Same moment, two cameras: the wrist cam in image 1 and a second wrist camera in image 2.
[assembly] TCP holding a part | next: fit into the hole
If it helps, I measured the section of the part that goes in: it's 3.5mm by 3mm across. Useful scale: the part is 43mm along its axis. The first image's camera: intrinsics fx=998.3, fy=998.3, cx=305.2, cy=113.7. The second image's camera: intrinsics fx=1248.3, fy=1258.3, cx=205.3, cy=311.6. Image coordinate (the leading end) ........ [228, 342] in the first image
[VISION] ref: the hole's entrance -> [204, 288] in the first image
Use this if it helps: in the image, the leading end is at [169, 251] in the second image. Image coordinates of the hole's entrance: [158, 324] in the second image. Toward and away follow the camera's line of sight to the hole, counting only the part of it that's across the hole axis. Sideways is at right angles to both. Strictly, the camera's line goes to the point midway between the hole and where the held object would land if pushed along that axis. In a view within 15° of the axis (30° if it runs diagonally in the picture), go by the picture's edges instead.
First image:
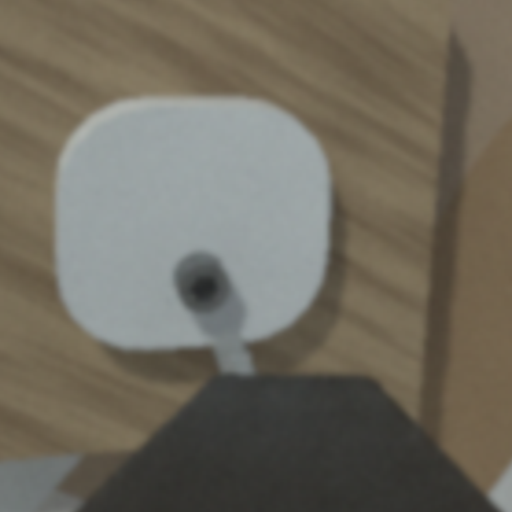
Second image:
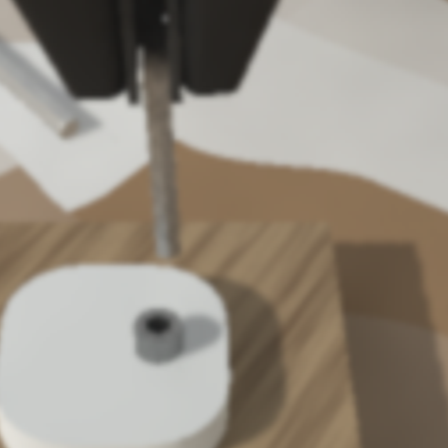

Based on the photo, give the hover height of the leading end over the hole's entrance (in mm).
12.1
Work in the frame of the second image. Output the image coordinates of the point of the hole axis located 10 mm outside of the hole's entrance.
[157, 267]
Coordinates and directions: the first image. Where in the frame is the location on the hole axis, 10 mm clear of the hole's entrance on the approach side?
[219, 322]
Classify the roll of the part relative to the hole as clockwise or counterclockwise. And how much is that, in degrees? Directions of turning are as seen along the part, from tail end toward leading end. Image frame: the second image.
Hard to tell from this view: somewhere between 16° clockwise and 16° counterclockwise. I'd look again from closer, or from another side.
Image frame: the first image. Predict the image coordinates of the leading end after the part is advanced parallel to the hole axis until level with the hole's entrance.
[209, 300]
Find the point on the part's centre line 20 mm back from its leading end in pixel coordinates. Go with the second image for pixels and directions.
[159, 124]
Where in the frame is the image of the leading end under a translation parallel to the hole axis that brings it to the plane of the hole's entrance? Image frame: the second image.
[169, 321]
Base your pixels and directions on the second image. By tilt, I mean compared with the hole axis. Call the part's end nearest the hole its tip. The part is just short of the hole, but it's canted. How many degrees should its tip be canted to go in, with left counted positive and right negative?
+3°
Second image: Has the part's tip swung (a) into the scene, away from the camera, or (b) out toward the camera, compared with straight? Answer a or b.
a
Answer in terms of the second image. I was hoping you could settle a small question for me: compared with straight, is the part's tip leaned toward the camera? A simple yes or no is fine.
No
